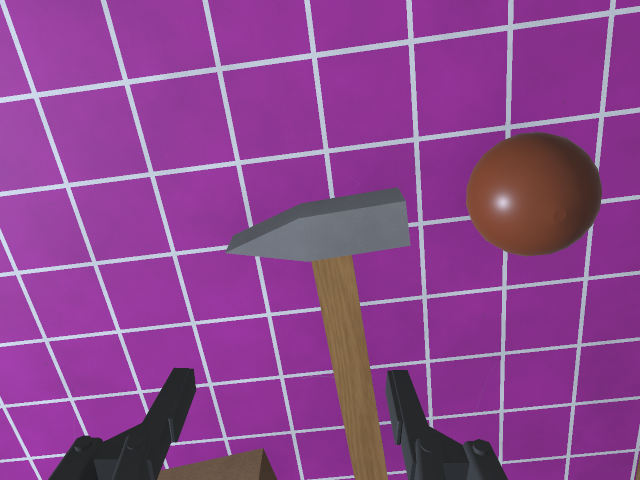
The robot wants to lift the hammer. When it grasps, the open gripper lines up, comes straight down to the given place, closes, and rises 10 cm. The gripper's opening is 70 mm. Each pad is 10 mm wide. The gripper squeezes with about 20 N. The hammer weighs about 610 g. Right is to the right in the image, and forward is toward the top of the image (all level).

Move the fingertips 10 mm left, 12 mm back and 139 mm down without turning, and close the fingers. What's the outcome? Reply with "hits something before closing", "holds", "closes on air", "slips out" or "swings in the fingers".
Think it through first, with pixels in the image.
Open fingertips: (235, 253) and (342, 254)
Their height above the table: 7 mm
Way in: a finger hits the hammer at (343, 270).
Answer: hits something before closing

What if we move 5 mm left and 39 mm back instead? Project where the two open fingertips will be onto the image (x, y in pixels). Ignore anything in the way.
(193, 457) and (369, 458)

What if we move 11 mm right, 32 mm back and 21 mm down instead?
(241, 406) and (401, 407)

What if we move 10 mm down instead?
(202, 361) and (382, 363)
